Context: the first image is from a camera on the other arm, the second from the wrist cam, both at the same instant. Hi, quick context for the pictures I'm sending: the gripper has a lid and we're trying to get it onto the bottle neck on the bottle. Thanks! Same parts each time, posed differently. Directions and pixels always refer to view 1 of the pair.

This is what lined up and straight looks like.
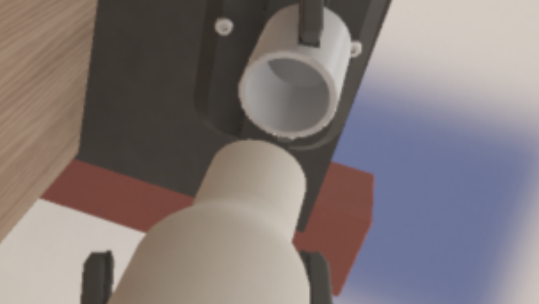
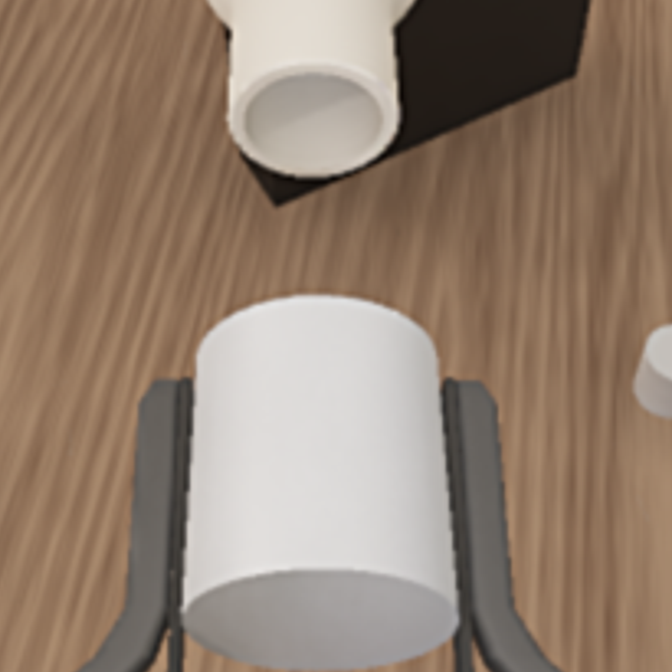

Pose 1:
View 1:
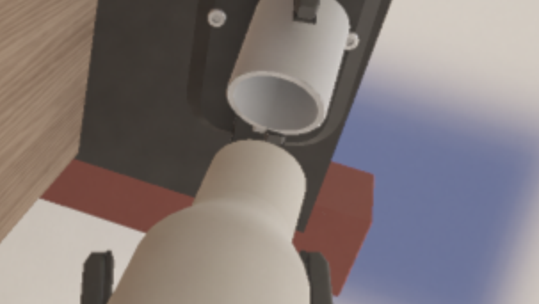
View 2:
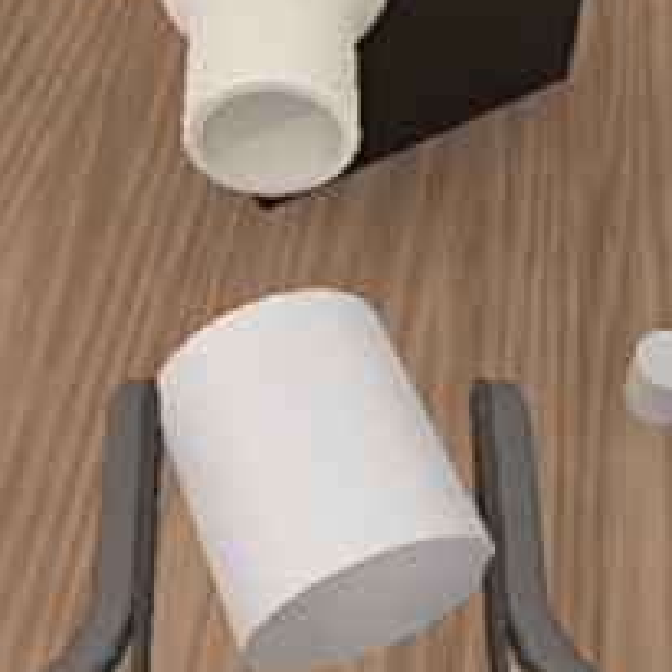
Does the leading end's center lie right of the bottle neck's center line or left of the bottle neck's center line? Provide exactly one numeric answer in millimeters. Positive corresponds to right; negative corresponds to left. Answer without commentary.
-1.7
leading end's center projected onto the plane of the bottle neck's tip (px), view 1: (247, 176)

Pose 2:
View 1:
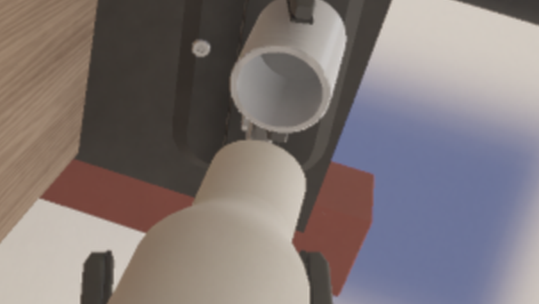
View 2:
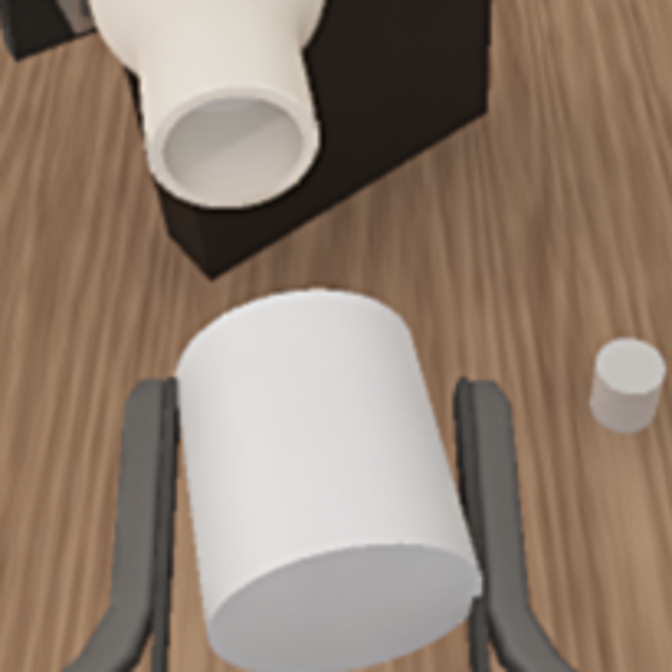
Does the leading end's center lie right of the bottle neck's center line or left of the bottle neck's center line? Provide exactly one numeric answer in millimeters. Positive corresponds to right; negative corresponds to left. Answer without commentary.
-1.9
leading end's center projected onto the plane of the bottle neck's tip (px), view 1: (250, 166)

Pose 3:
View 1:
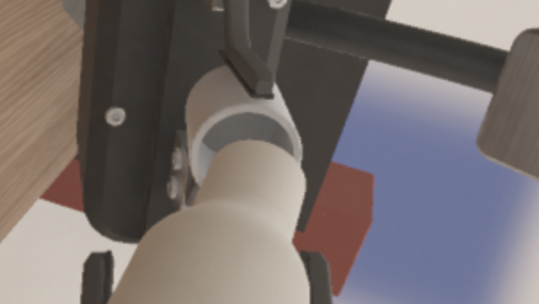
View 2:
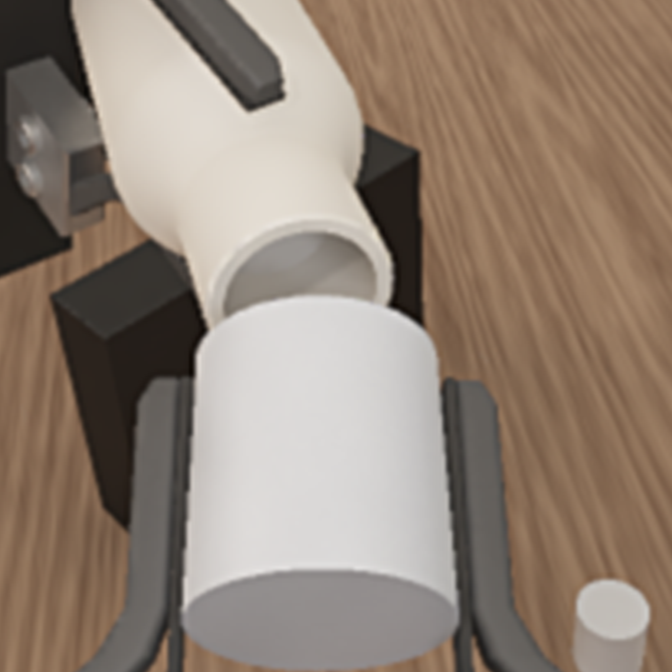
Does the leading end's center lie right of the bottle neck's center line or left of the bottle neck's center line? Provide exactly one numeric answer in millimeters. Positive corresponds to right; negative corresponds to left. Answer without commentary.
-3.2
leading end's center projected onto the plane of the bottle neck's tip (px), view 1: (239, 174)
